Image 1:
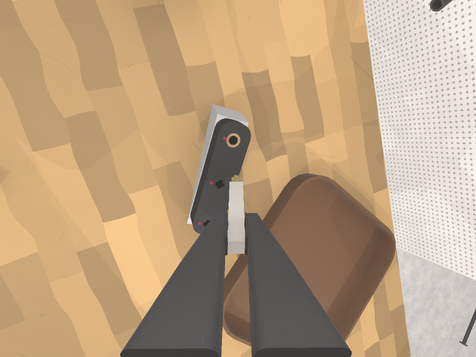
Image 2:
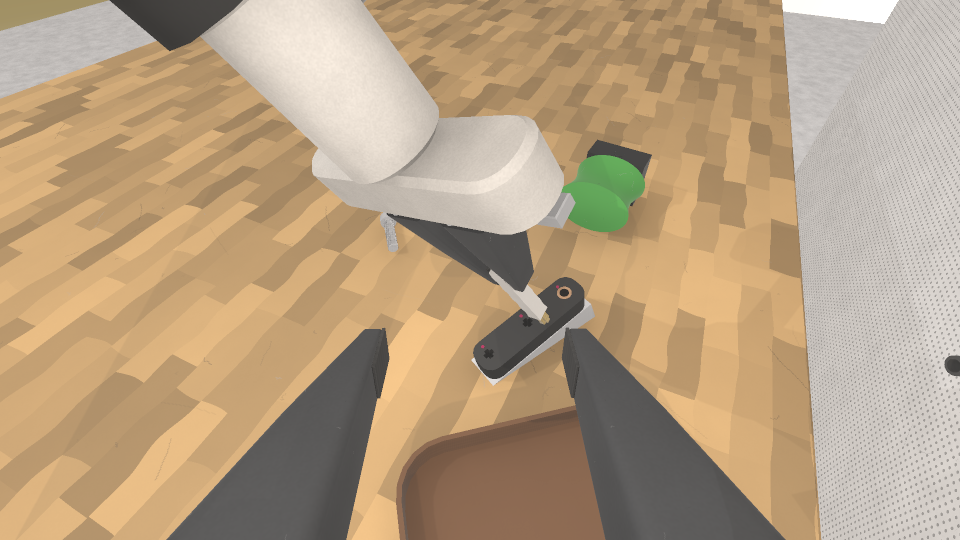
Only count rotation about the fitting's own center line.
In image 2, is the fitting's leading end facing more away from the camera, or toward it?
away
